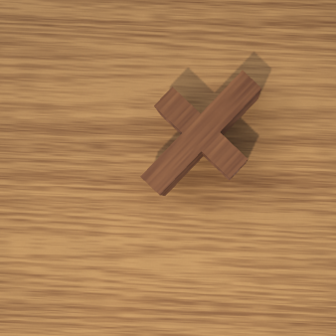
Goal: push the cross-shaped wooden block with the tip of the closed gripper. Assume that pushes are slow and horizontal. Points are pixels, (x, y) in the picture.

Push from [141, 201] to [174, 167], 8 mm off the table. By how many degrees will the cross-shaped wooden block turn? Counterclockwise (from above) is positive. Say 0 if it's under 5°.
0
